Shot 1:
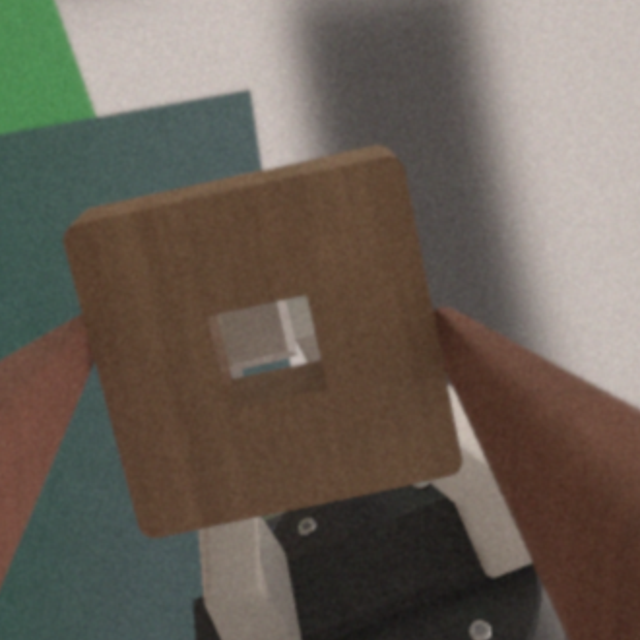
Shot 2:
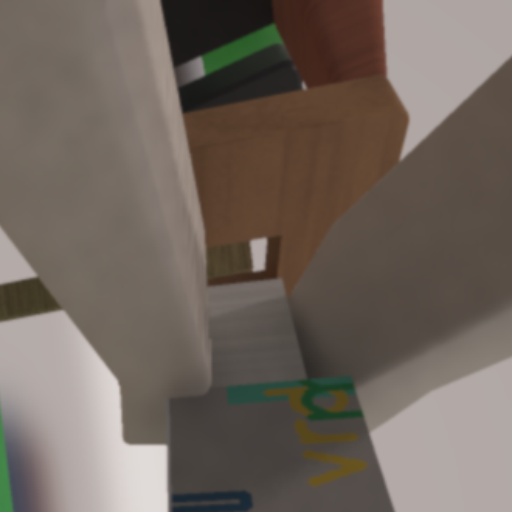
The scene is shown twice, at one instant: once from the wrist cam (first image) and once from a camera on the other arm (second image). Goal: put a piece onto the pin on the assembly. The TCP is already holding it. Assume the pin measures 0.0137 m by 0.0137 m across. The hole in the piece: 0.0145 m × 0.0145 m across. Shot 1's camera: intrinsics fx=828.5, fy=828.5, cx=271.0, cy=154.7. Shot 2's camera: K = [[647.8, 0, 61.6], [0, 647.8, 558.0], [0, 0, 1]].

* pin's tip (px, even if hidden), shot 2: [232, 319]
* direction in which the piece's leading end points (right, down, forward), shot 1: [-0.01, -0.15, 0.99]
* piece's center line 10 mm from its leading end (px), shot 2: [229, 246]
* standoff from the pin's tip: 20.5 mm
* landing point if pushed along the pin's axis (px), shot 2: [247, 340]

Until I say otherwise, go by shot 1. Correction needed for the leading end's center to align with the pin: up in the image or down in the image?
down

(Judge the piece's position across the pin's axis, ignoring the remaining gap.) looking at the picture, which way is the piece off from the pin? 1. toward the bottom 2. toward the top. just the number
2
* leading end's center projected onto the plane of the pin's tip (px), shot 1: [262, 304]
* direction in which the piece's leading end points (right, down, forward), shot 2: [0.00, 0.85, -0.53]
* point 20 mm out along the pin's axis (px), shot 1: [257, 354]
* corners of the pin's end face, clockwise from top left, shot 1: [220, 308], [275, 295], [288, 350], [233, 364]
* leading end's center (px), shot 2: [237, 278]

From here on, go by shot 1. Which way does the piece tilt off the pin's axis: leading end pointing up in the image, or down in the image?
up

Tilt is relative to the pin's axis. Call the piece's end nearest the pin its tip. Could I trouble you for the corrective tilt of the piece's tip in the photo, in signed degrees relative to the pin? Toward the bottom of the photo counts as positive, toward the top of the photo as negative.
+9.3°

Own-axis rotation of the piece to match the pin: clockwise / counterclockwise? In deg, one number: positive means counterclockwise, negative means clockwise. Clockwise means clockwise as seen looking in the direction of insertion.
0.5

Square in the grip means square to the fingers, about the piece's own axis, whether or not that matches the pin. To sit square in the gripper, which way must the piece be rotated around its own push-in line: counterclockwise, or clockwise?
It must be rotated clockwise, by 11.6 degrees.

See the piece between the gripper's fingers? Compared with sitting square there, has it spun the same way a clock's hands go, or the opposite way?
It has spun the opposite way to a clock's hands, by 11.6°.
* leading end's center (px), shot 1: [267, 326]
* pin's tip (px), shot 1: [254, 329]

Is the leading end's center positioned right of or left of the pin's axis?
right

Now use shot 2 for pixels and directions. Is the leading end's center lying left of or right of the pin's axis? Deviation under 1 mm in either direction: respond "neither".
right

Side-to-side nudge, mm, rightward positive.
-1.8 mm
